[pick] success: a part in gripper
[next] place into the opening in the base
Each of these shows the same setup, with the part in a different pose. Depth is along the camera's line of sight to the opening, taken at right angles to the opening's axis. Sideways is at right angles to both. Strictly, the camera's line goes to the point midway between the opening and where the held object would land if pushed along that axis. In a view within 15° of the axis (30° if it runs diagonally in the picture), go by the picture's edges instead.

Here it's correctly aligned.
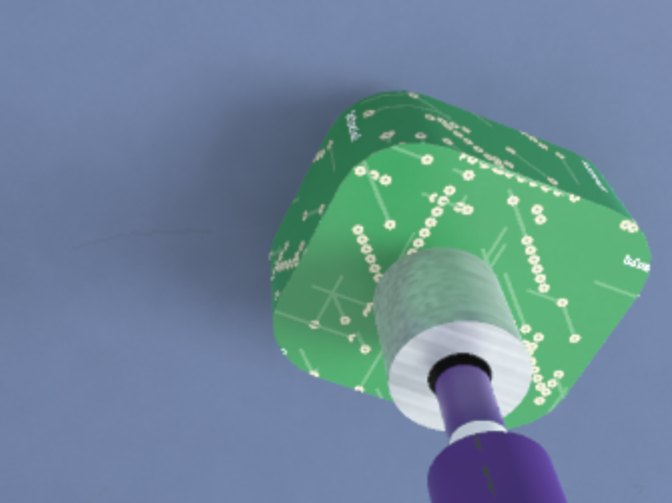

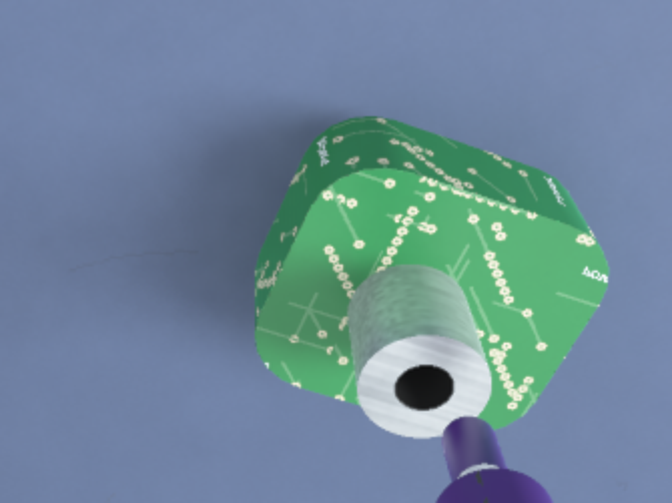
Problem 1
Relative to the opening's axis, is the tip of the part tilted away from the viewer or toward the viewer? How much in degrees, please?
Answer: Away, 9°
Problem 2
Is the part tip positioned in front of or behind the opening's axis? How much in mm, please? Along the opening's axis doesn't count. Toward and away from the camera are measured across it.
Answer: Behind, 1.8 mm
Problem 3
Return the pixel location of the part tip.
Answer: x=467, y=438
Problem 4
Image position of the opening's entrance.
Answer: x=424, y=388

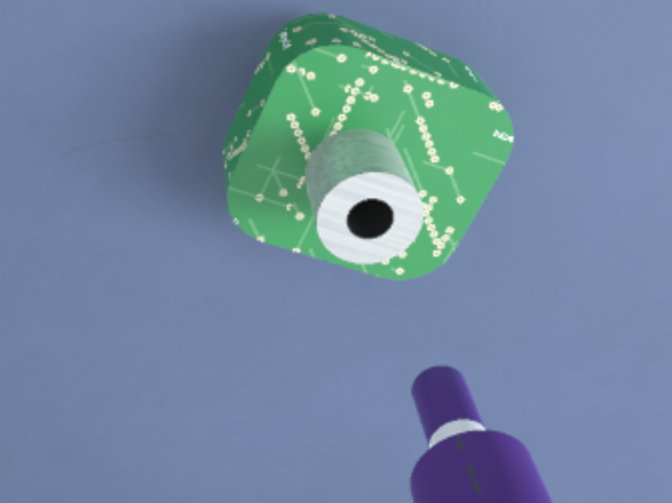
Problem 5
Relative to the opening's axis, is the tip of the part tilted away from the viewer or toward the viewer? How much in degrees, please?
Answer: 0°
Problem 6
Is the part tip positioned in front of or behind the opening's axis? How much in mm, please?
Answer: In front, 1.0 mm
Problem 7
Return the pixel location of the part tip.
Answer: x=437, y=385
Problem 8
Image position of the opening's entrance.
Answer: x=370, y=219
